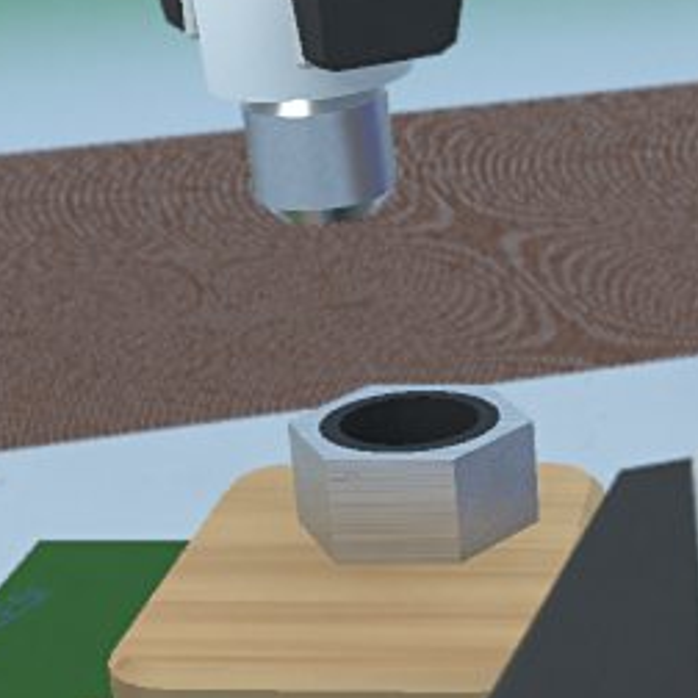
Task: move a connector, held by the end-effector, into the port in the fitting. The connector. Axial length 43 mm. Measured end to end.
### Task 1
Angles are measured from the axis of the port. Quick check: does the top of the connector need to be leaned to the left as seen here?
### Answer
No.

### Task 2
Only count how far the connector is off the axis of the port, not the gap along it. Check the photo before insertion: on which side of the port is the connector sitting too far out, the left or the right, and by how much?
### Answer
The left, 6 mm

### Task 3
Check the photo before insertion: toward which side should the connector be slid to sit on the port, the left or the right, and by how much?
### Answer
The right, 6 mm

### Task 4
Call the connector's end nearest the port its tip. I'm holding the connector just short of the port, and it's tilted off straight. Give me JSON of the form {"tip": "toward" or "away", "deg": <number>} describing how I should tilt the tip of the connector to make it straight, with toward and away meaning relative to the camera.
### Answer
{"tip": "toward", "deg": 2.9}

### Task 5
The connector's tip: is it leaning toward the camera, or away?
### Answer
away

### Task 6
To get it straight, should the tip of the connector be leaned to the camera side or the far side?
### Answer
Lean it 2.9° to the camera side.

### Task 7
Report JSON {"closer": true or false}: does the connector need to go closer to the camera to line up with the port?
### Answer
{"closer": true}
